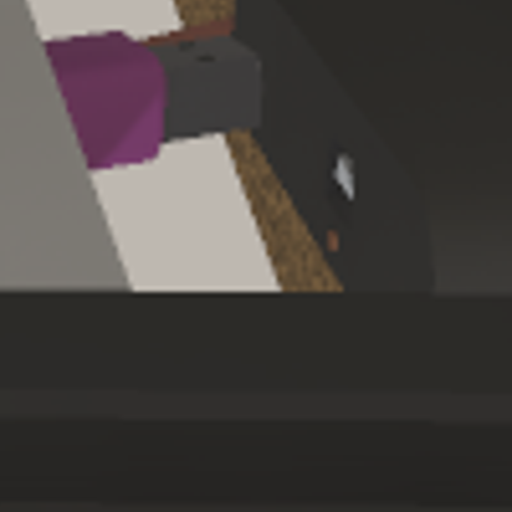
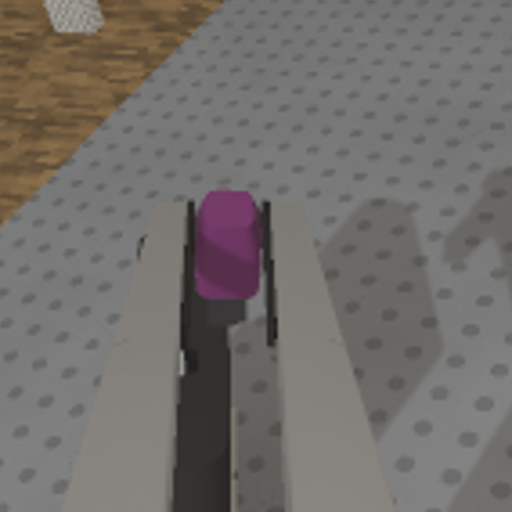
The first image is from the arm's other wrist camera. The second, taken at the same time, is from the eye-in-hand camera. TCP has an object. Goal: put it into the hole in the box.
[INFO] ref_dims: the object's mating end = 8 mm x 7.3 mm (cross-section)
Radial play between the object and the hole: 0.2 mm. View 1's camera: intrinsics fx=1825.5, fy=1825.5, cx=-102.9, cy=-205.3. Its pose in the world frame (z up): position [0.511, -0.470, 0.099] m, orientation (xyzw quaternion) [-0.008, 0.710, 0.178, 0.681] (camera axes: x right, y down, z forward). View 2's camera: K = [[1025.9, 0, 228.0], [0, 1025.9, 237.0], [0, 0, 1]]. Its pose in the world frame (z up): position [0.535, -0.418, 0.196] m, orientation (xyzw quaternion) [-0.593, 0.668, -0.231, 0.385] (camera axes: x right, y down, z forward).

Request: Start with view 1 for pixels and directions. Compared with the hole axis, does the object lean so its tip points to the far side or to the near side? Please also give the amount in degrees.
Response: Far side, 16°
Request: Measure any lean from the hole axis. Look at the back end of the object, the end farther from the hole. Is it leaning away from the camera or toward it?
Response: Toward it
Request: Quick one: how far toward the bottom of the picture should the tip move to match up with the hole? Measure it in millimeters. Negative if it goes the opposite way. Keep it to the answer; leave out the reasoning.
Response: 11
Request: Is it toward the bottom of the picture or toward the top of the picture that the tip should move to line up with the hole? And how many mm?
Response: Down, 11 mm
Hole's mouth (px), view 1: (338, 181)
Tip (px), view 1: (242, 77)
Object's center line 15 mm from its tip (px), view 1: (112, 98)
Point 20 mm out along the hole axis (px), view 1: (143, 186)
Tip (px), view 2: (227, 308)
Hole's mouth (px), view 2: (178, 360)
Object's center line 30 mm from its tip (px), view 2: (228, 217)
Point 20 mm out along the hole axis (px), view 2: (174, 281)
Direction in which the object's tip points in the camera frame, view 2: [-0.01, 0.56, 0.83]
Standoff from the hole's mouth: 9 mm
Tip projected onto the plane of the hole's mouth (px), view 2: (227, 343)
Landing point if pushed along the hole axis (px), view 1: (331, 76)
